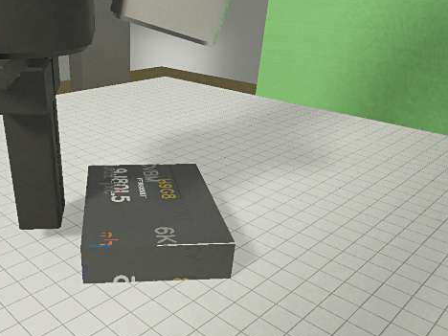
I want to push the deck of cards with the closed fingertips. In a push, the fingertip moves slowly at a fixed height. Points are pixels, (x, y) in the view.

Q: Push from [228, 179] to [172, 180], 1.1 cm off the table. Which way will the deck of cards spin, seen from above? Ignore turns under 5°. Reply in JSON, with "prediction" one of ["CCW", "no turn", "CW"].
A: {"prediction": "CCW"}
